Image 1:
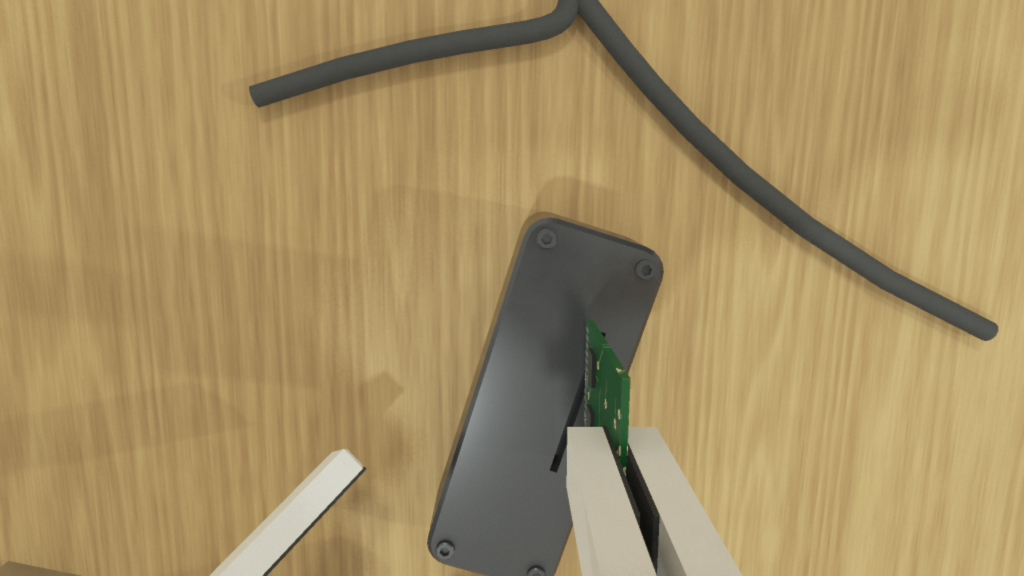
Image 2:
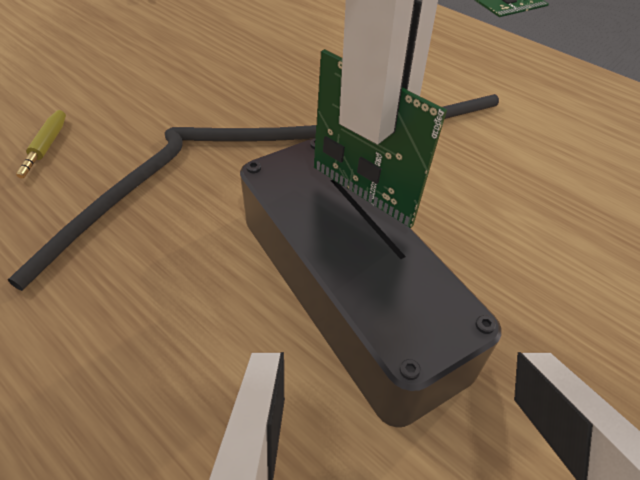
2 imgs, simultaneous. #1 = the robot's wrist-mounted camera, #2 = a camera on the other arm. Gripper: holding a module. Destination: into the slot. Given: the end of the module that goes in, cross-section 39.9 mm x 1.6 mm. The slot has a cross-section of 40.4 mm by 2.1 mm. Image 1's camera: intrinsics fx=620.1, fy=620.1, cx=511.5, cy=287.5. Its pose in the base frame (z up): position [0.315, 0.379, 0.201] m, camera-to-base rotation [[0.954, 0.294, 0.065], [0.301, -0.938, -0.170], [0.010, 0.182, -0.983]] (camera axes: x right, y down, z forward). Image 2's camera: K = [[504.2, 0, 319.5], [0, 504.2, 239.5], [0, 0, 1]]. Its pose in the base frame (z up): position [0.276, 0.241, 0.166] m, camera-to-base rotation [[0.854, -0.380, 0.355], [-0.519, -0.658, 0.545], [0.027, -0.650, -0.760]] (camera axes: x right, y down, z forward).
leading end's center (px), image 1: x=587, y=396
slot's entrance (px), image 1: x=577, y=403
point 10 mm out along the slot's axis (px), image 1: x=581, y=418
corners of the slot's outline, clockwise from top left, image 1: x=598, y=331, x=606, y=333, x=556, y=472, x=549, y=470
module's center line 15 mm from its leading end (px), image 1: x=597, y=420
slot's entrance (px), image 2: x=365, y=216
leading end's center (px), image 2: x=361, y=195
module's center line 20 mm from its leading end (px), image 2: x=369, y=146
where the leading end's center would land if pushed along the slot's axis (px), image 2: x=359, y=207
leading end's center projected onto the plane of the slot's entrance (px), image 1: x=584, y=388
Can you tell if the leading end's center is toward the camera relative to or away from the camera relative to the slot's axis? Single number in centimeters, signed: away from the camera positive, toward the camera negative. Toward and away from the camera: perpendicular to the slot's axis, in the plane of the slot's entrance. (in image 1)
-0.31
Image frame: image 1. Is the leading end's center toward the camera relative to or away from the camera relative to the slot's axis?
toward
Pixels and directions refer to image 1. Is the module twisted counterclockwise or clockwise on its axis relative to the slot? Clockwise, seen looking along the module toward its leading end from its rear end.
counterclockwise
